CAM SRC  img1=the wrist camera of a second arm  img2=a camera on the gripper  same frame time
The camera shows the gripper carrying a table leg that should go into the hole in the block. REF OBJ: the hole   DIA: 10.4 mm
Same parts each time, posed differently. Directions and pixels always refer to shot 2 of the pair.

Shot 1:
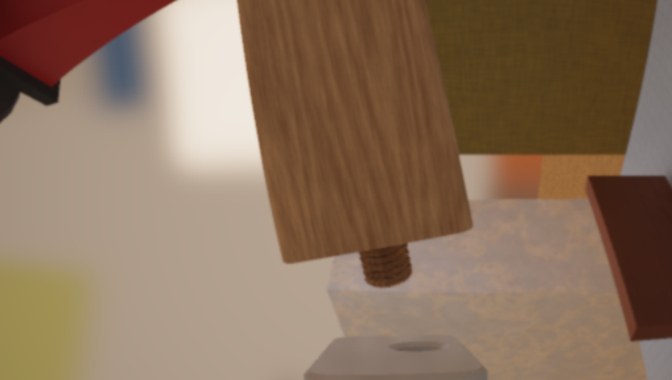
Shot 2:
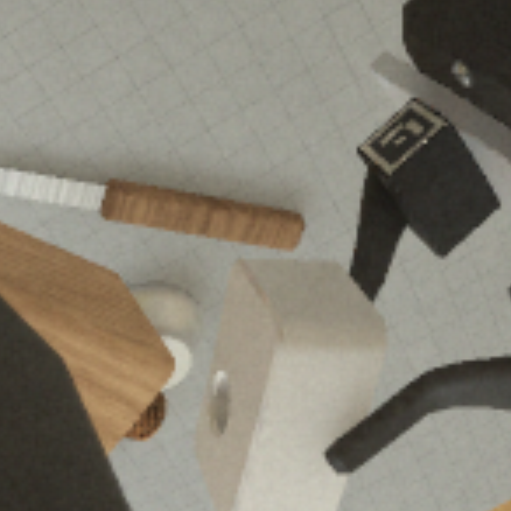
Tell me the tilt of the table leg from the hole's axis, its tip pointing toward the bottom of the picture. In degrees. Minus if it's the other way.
+19
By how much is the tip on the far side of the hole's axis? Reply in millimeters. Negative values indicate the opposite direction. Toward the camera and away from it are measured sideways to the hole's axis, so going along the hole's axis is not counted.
-5.2
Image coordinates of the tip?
[148, 416]
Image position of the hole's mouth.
[219, 404]

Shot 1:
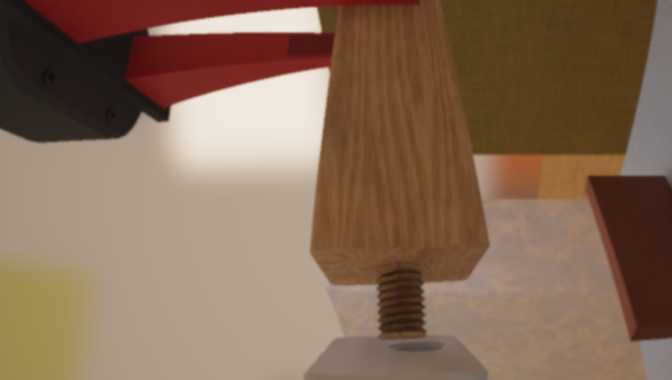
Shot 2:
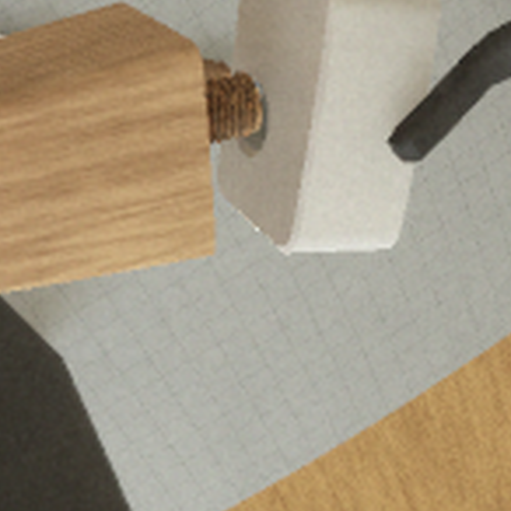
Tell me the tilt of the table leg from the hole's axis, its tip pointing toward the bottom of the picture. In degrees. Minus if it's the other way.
-13
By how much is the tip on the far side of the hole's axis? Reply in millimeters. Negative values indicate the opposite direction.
-4.1
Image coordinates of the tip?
[249, 102]
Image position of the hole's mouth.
[250, 117]
